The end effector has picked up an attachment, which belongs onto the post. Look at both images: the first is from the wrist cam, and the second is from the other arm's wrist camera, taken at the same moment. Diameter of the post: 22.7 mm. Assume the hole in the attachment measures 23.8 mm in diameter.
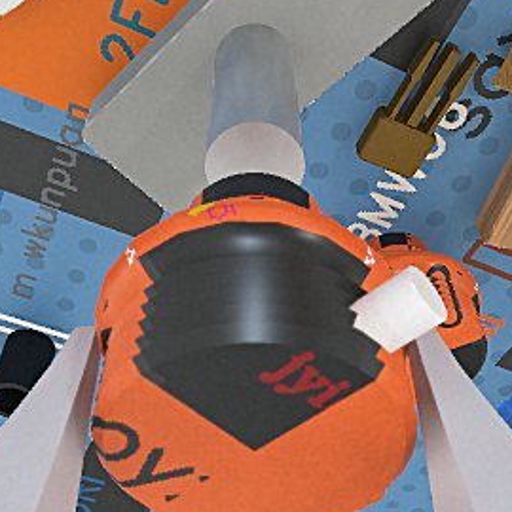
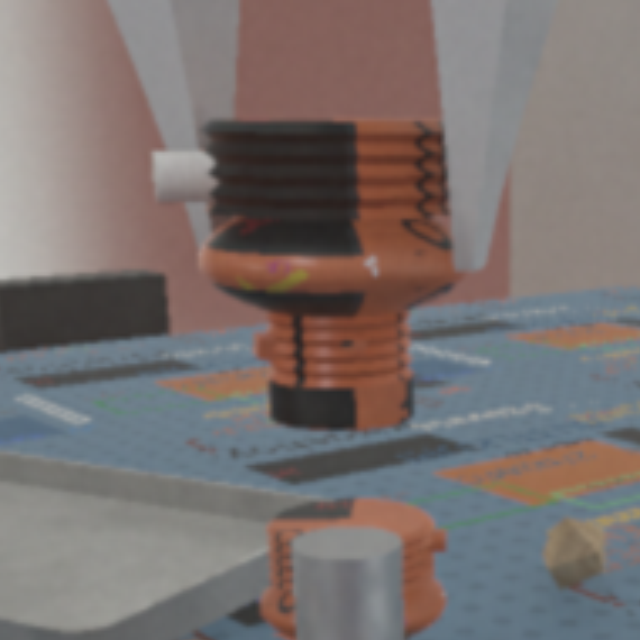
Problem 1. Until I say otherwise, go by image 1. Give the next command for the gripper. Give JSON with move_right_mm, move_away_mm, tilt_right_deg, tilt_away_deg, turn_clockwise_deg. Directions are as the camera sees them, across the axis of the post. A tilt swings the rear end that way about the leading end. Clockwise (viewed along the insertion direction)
{"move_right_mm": 0.3, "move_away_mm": 0.2, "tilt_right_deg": 0, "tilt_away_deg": 0, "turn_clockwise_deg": 0}
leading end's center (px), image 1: [253, 234]
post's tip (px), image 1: [254, 168]
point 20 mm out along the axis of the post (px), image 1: [255, 217]
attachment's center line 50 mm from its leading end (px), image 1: [254, 427]
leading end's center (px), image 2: [342, 415]
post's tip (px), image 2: [346, 542]
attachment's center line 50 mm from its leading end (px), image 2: [331, 147]
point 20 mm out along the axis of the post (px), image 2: [342, 447]
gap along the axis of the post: 26 mm
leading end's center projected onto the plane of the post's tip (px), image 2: [347, 542]
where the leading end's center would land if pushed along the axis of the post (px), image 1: [253, 167]

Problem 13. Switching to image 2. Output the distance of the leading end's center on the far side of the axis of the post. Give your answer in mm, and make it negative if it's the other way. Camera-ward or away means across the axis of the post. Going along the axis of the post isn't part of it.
0
